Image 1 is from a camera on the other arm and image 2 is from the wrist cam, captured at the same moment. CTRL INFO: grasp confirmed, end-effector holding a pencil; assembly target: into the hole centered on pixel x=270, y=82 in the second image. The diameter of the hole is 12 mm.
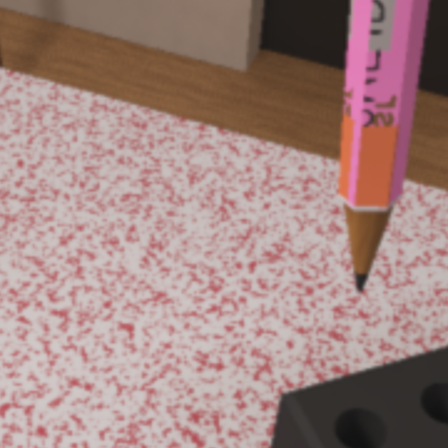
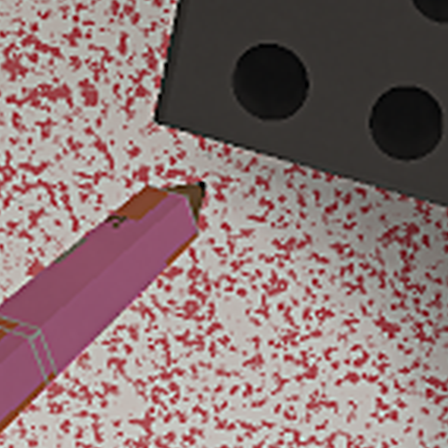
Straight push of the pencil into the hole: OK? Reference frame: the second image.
Not yet. Tilt the pencil's tail end 11 degrees right, pivoting on its leading end. Shift the pencil 7.3 mm right and 5.0 mm toward the top of the picture. Then guide it straight in.
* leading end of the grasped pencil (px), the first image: [359, 291]
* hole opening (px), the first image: [361, 429]
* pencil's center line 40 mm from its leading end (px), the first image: [385, 46]
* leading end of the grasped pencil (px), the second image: [203, 185]
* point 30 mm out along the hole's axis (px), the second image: [258, 131]
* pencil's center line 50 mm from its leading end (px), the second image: [69, 306]
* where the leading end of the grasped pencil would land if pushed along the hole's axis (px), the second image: [226, 115]
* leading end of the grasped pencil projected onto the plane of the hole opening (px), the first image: [322, 419]
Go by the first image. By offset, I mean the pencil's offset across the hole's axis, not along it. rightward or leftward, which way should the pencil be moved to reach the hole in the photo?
rightward
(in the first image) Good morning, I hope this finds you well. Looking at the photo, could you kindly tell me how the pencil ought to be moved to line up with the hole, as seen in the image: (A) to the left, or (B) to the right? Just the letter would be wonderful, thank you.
B
